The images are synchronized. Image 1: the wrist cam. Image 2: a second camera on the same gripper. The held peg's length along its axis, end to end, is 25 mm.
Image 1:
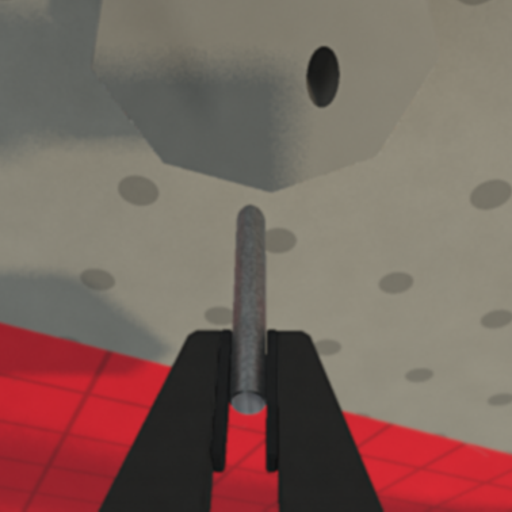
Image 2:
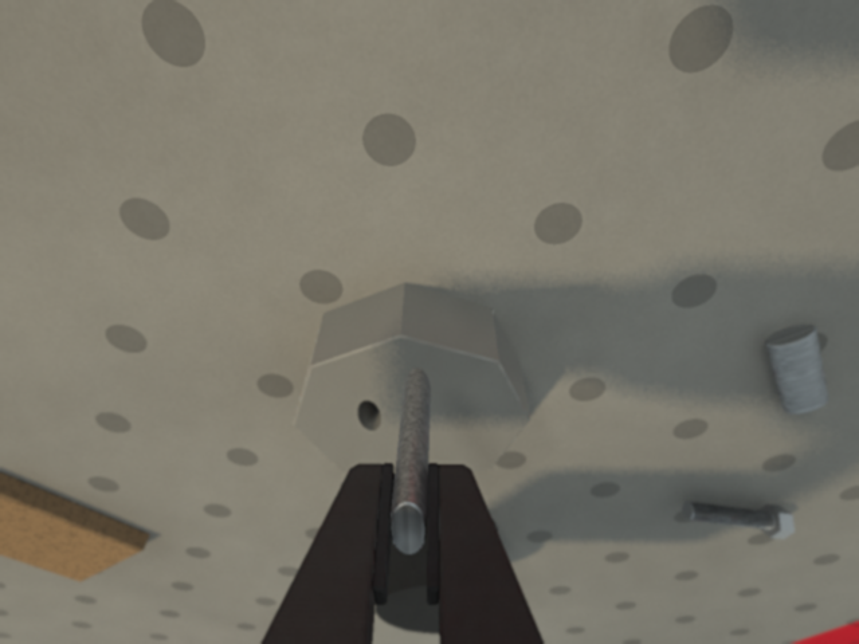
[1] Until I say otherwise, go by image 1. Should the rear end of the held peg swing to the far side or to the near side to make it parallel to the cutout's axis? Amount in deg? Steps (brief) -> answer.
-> Tip at (251,222)
20 mm back along its center line: (248,362)
If it were straight, that would be at (245,347)
The difference has a component of 17.1 px to the far side
At about 4.69 px/mm, that's 17.1 / 4.69 = 3.6 mm
Its rear end leans asin(3.6 / 20) = 10° that way, so its tip points to the near side
Answer: 10° to the near side
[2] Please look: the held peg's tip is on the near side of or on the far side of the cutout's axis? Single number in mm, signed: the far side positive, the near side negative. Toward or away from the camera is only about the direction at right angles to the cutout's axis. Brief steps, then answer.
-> Image 1: tip at (251,222), cutout at (322,78)
Image 2: tip at (417,390), cutout at (369,416)
Let g be the gap along the axis, d the offset away from image 1's camera, and s the offset to the right in image 1
s ≈ -10.5 mm
In image 1 it looks 18.2 mm out along the axis: 0.49 g + 0.86 d + 0.13 s = 18.2
In image 2 it looks -4.5 mm out along the axis: 0.79 g - 0.6 d + 0.12 s = -4.5
Solving: g = 9.2 mm, d = 17.5 mm
Answer: 17.5
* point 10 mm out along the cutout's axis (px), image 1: (329,120)
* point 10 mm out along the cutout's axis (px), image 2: (364,461)
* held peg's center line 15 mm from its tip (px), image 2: (412,464)
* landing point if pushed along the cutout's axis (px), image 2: (418,348)
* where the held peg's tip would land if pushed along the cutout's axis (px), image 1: (253,180)
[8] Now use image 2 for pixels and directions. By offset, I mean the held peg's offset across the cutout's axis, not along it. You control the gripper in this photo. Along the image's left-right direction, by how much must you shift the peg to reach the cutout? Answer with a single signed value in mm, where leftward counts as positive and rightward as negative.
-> +7.8 mm
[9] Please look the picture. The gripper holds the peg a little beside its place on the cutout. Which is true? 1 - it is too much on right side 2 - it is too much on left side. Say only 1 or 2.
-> 1
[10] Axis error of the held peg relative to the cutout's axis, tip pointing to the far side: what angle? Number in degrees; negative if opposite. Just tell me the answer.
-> 10
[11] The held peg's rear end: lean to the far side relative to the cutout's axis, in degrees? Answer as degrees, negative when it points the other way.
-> -10
